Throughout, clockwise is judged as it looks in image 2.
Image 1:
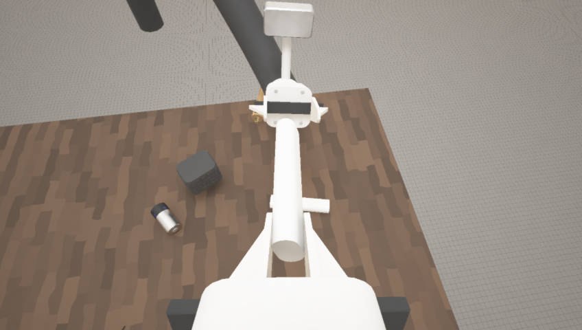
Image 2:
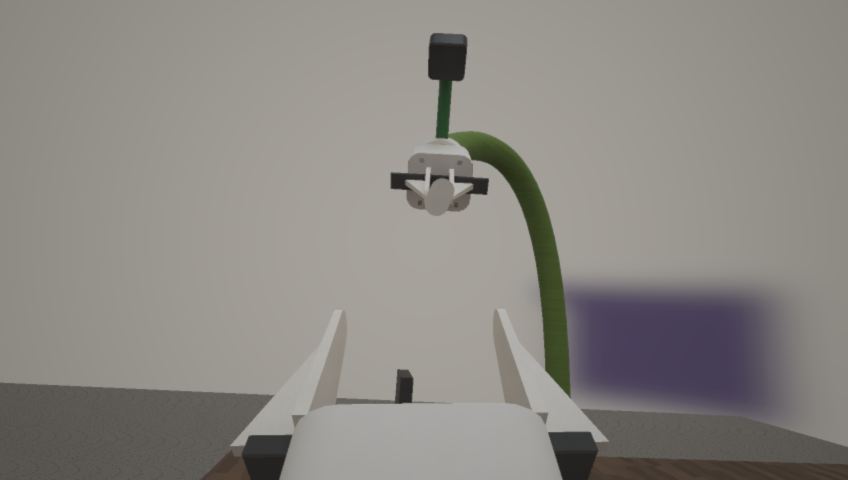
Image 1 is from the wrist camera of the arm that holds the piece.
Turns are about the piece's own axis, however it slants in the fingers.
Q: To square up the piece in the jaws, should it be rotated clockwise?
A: no
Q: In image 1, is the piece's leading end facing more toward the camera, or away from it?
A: away
